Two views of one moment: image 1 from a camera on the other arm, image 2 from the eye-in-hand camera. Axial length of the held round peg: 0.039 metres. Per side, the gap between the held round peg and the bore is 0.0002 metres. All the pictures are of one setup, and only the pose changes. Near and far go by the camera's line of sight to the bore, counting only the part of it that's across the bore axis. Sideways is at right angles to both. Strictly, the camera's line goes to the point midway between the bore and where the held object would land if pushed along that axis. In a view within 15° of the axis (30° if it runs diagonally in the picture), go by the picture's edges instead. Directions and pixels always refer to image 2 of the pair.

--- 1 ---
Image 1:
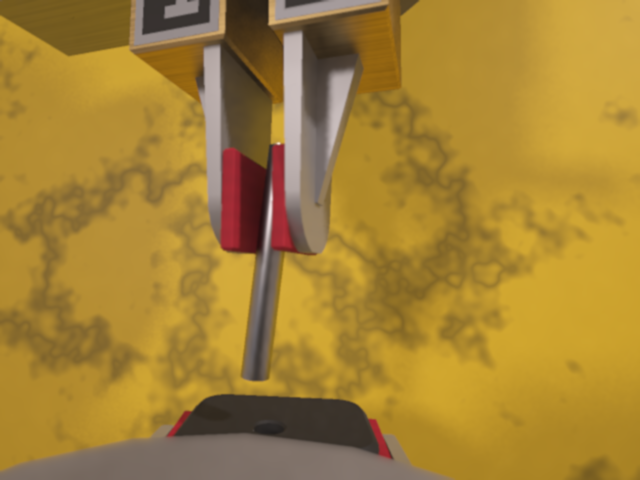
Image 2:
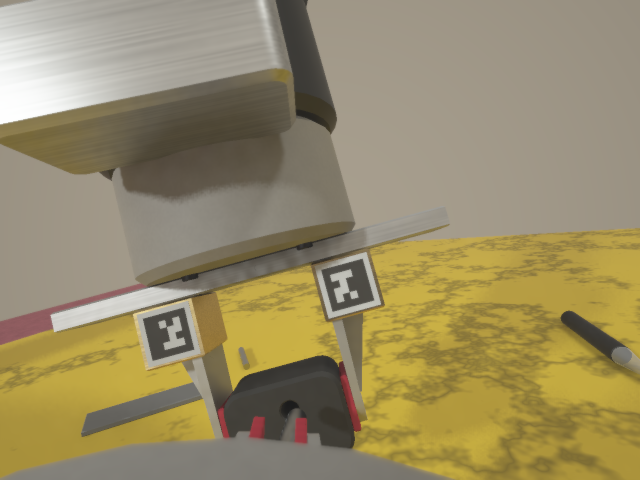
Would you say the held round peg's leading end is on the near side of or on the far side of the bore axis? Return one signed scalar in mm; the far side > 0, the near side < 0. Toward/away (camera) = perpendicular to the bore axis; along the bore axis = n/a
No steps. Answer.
-2
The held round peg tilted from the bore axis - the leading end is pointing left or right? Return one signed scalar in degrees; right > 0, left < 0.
4

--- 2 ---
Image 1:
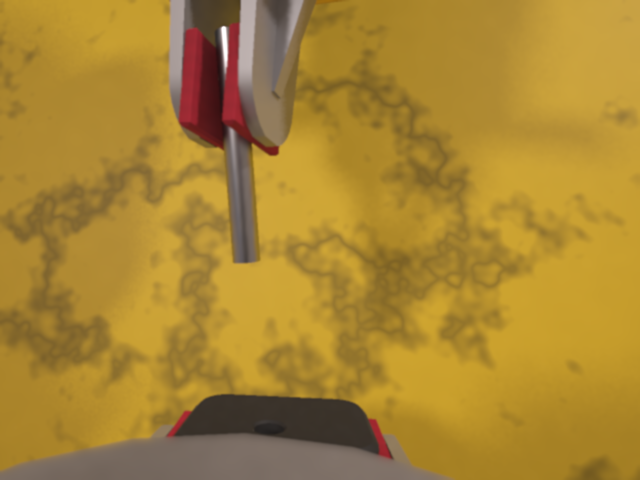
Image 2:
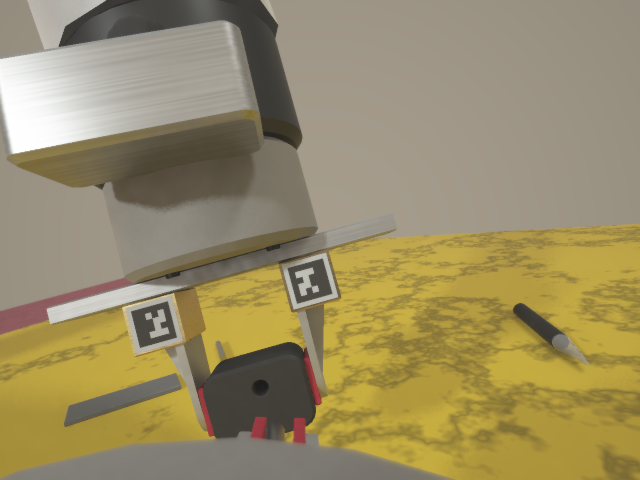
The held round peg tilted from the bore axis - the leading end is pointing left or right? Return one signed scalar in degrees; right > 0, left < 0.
-2

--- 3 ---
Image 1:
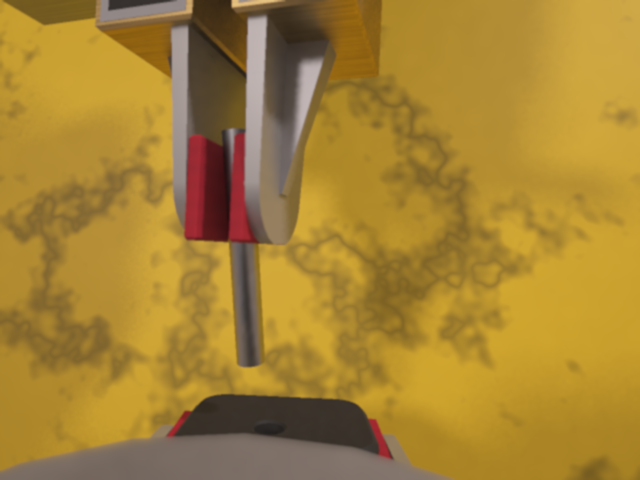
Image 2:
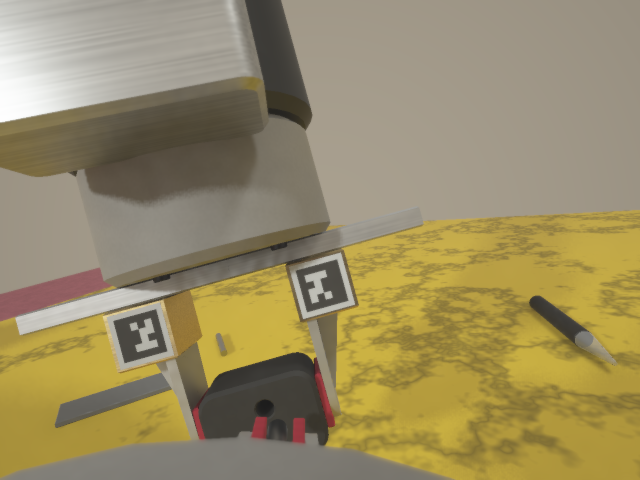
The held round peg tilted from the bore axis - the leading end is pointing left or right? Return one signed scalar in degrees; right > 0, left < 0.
-1

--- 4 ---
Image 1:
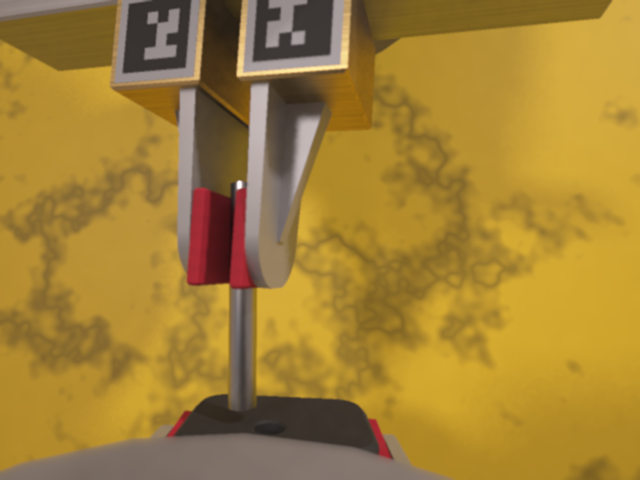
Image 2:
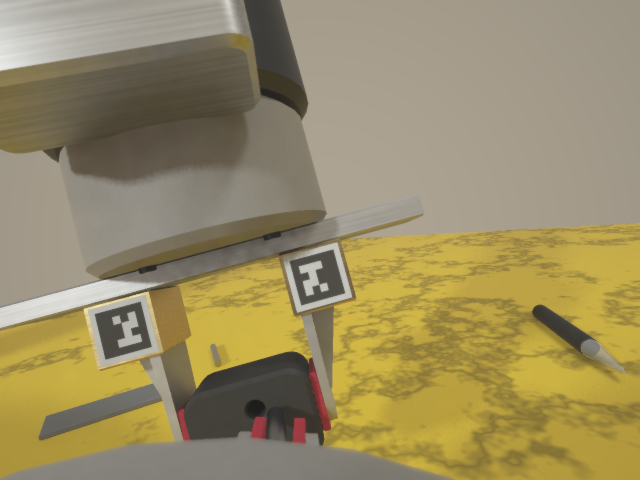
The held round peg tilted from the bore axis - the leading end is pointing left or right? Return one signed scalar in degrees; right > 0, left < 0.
-4

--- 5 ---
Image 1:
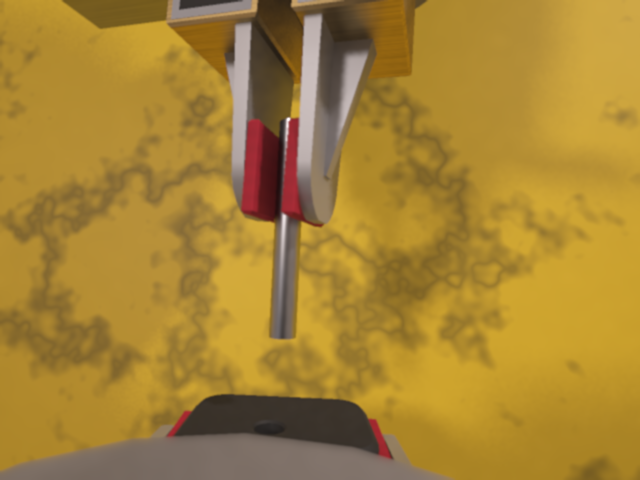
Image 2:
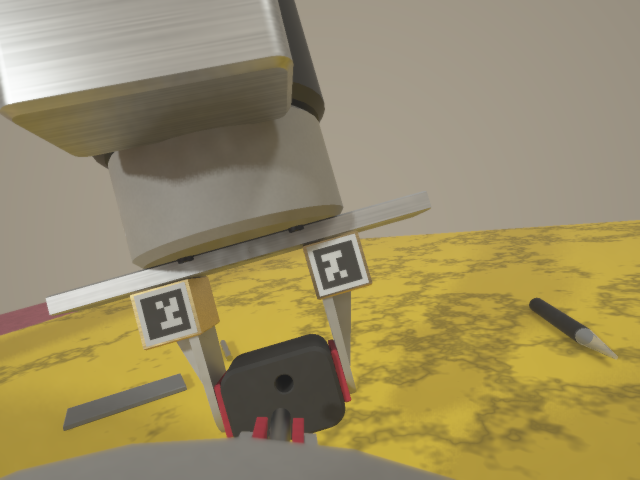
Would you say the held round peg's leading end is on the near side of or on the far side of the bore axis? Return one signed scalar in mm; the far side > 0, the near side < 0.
3
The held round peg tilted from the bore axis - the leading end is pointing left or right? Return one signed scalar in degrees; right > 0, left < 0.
-1

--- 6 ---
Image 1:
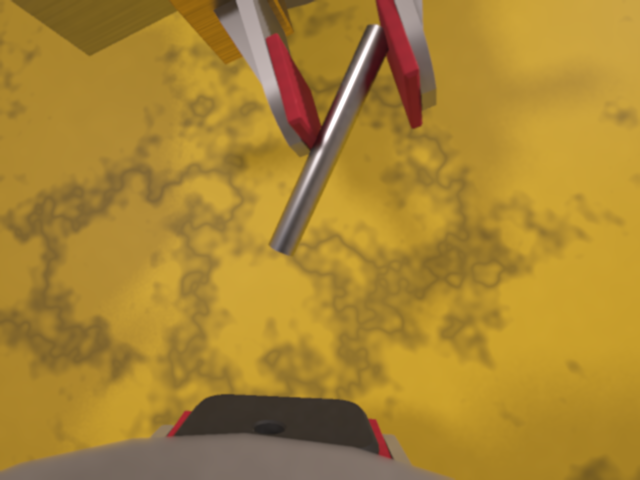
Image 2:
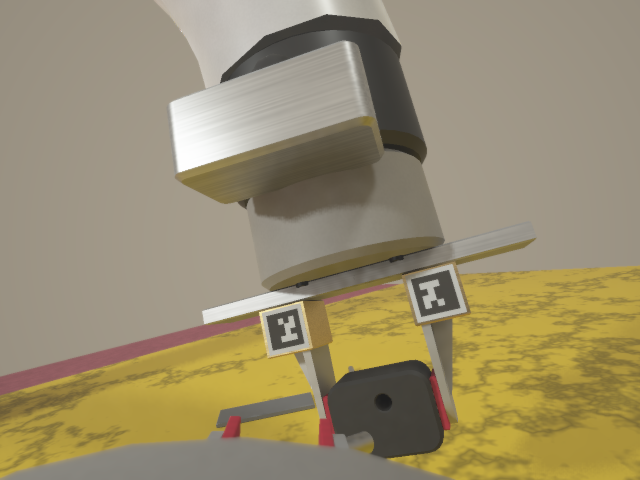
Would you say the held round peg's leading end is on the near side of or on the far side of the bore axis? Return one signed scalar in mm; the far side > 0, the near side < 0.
0
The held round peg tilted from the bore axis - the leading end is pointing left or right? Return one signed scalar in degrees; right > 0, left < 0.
24
